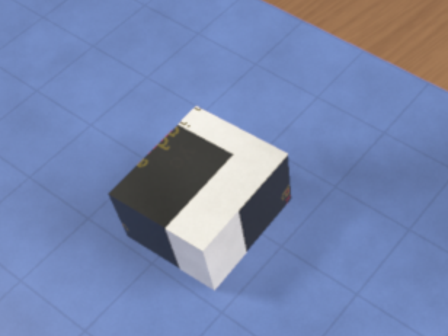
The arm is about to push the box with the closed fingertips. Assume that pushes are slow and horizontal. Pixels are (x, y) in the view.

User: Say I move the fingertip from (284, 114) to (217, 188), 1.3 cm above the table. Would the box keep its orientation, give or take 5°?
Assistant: Yes.
